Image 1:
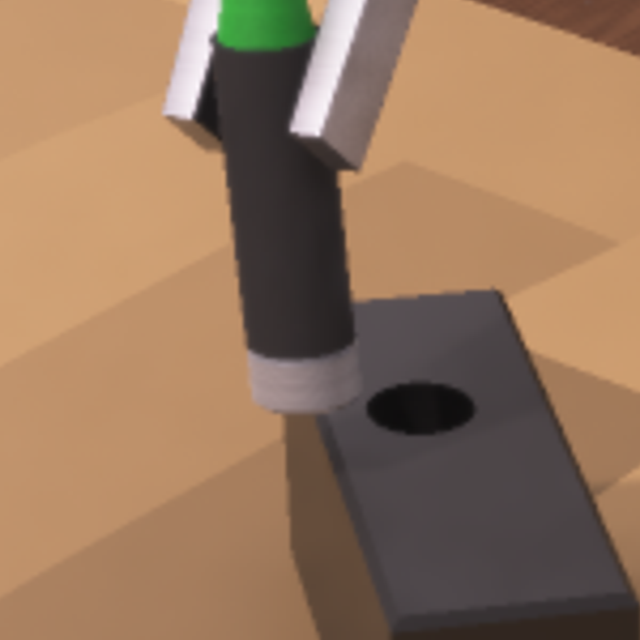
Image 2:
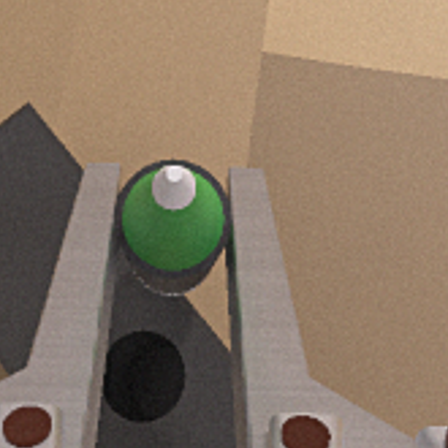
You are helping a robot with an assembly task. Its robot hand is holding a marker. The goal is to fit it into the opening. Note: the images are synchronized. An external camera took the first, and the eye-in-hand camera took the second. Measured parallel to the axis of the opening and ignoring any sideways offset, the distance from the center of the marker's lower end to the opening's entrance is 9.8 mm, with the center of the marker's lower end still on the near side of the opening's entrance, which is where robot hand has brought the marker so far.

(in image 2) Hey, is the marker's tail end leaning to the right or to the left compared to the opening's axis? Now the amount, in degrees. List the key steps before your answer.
Leading end at (171, 252)
50 mm back along its center line: (172, 219)
If it were straight, that would be at (132, 190)
The difference has a component of 40.7 px to the right
At about 7.44 px/mm, that's 40.7 / 7.44 = 5.5 mm
Its tail end leans asin(5.5 / 50) = 6° that way, so its leading end points to the left
So: 6° right
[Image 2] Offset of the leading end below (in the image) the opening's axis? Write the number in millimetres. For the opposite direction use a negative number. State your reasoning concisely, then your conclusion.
Leading end at (171, 252), opening at (142, 375)
Gap along the axis ≈ 9.8 mm
Pushed straight in, it lands at (177, 260)
Its miss has a component of 114.7 px toward the top of the picture
Scale that way ≈ 5.54 px/mm
Offset = 114.7 / 5.54 = 20.7 mm
So: -20.7
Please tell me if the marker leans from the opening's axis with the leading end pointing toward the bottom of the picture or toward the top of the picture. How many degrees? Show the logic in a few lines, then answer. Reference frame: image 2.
Leading end at (171, 252)
50 mm back along its center line: (172, 219)
If it were straight, that would be at (132, 190)
The difference has a component of 29.1 px toward the bottom of the picture
At about 7.48 px/mm, that's 29.1 / 7.48 = 3.9 mm
Its tail end leans asin(3.9 / 50) = 4° that way, so its leading end points toward the top of the picture
So: 4° up
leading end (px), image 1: (307, 398)
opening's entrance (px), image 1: (420, 408)
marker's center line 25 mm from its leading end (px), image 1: (288, 227)
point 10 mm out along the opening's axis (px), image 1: (418, 346)
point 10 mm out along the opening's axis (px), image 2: (134, 373)
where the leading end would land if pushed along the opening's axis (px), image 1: (310, 459)
